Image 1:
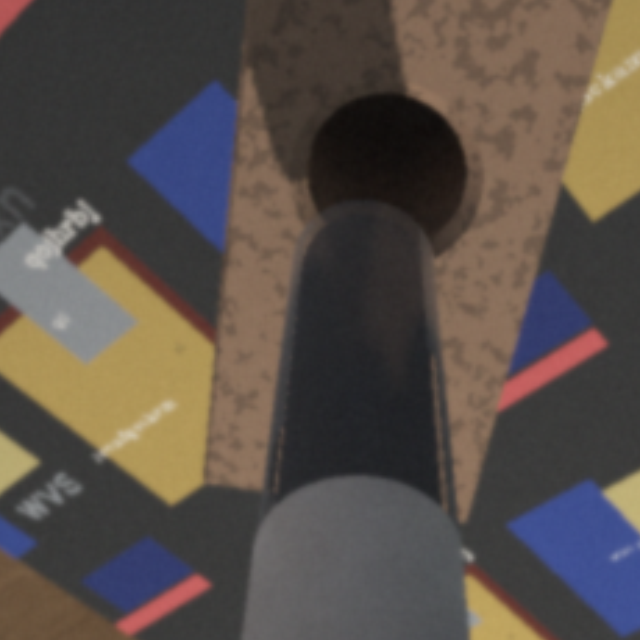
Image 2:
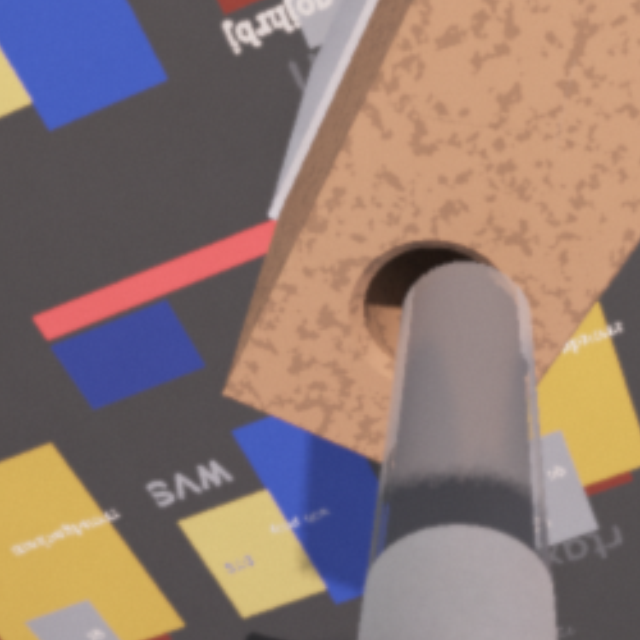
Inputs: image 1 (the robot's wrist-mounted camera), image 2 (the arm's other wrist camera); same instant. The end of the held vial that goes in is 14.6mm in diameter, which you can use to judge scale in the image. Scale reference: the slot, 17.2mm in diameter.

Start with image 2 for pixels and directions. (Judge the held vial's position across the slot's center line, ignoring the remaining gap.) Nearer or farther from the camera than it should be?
nearer
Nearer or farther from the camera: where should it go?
farther
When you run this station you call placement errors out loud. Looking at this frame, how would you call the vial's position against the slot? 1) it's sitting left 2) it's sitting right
2
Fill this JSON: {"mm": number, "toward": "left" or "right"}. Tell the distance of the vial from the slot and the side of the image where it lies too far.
{"mm": 3.8, "toward": "right"}
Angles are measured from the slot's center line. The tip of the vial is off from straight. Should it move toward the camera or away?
toward
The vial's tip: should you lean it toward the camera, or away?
toward
